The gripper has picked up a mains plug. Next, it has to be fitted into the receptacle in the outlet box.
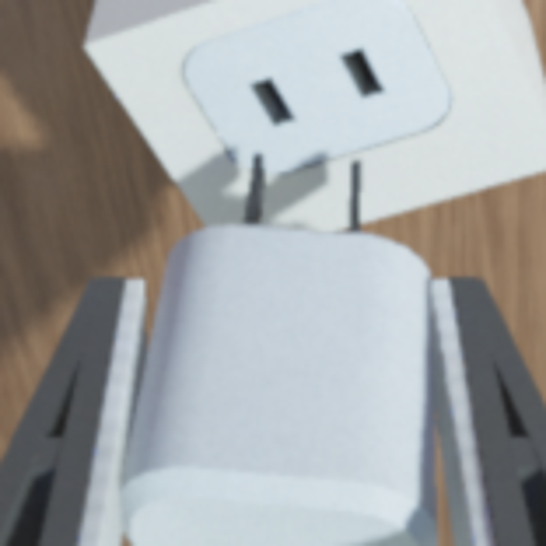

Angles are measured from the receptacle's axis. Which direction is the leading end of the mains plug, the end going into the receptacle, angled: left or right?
right
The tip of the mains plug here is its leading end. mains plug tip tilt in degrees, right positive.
4
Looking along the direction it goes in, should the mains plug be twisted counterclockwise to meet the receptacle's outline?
Yes.
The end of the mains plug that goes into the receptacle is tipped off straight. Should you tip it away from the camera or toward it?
away
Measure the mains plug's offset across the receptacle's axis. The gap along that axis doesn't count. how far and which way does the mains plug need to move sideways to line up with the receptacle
1.2 mm right
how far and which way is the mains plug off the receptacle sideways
1.2 mm left
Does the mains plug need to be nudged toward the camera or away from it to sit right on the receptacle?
Toward it
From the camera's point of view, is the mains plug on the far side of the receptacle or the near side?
The far side
